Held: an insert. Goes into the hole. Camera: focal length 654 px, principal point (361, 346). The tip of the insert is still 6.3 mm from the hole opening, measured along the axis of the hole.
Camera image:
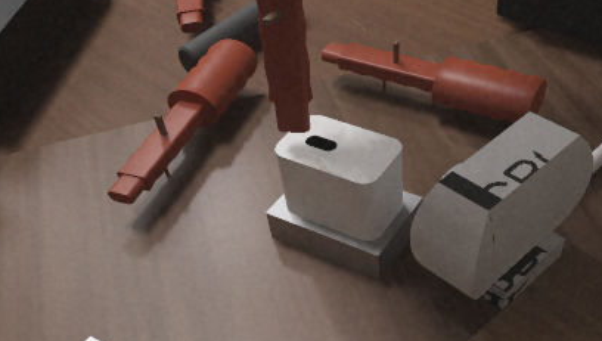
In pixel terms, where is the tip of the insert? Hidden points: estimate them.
(294, 129)

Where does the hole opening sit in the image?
(321, 143)

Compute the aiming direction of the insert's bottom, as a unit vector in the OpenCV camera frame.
[0.05, 0.77, 0.64]

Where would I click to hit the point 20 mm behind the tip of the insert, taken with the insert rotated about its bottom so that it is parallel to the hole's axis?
(284, 69)

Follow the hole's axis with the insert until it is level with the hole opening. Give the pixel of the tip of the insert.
(297, 146)

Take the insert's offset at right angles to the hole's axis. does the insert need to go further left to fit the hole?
no

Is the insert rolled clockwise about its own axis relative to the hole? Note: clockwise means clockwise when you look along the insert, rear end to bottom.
No

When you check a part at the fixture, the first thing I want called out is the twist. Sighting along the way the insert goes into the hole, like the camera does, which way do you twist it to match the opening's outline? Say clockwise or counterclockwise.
clockwise

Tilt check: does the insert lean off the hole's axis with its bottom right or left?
Left

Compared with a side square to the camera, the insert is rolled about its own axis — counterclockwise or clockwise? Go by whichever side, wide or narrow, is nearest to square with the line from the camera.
Clockwise

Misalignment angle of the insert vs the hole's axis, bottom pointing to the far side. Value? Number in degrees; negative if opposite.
-14

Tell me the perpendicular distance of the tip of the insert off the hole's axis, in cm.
0.77
